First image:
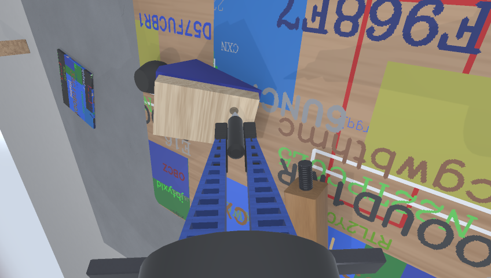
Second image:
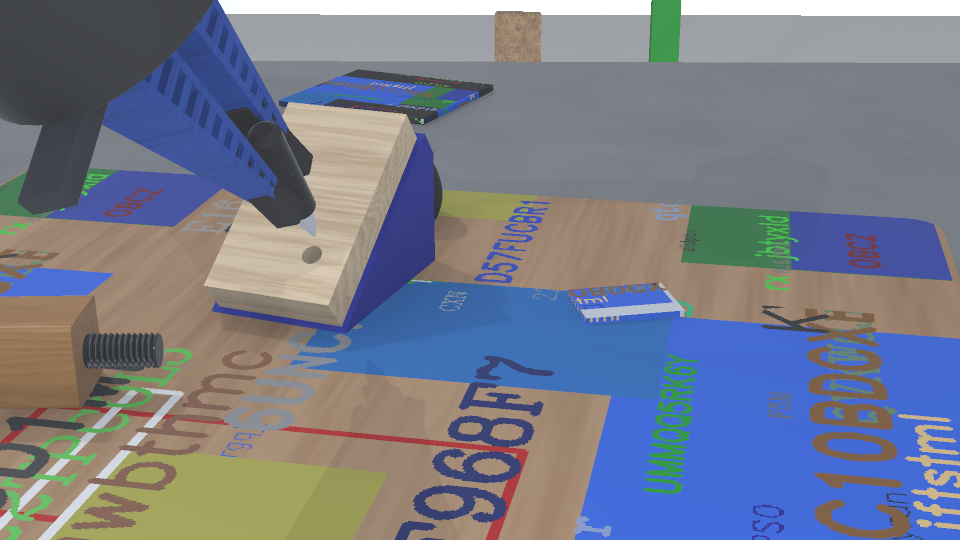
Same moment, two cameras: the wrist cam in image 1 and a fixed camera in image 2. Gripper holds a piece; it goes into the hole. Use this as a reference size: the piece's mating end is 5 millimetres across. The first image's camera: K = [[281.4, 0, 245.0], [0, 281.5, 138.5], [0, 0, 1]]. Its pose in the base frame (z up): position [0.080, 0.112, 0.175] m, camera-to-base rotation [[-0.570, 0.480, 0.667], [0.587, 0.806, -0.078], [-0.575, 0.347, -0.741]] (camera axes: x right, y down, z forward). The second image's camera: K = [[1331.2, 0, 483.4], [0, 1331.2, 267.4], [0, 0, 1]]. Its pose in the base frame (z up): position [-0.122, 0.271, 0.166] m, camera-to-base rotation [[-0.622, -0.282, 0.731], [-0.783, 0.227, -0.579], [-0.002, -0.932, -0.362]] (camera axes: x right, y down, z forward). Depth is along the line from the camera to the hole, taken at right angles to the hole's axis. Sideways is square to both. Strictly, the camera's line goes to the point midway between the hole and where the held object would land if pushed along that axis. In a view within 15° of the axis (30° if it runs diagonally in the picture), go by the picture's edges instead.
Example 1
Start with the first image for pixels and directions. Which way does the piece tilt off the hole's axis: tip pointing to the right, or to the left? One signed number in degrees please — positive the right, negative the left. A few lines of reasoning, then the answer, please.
Tip at (235, 112)
50 mm back along its center line: (236, 151)
If it were straight, that would be at (234, 157)
The difference has a component of 1.2 px to the right
At about 1.88 px/mm, that's 1.2 / 1.88 = 0.6 mm
Its back end leans asin(0.6 / 50) = 1° that way, so its tip points to the left
Answer: -1
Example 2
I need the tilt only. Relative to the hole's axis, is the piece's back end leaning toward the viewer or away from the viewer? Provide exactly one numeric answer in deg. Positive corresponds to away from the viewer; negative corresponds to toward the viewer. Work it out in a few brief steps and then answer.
If it were straight, the piece would be seen about 28° from end-on
It's seen about 24° from end-on
Its back end leans 28 - 24 = 4° toward the viewer, so its tip points away from the viewer
Answer: -4
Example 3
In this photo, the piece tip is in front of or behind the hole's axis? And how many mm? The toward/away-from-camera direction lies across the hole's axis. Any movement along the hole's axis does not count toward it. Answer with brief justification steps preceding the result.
The first image: tip at (235, 112), hole at (234, 110)
The second image: tip at (314, 235), hole at (311, 254)
Let g be the gap along the axis, d the offset away from the first image's camera, and s the offset to the right in the first image
s ≈ 0.7 mm
In the first image it looks 0.9 mm out along the axis: 0.47 g + 0.88 d = 0.9
In the second image it looks 3.6 mm across the axis (right is positive): -0.8 d - 0.6 s = 3.6
Solving: g = 11.3 mm, d = -5.0 mm
Answer: 5.0 mm in front
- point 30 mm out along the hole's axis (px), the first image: (233, 133)
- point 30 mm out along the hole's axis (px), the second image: (277, 198)
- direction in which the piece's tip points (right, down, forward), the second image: [0.16, 0.52, 0.84]
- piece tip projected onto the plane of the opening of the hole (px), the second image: (326, 256)
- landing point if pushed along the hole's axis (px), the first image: (235, 104)
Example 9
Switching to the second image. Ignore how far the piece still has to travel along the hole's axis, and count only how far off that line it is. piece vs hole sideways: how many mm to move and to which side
3.6 mm, left
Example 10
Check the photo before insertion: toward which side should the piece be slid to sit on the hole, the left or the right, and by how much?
The left, 3.6 mm
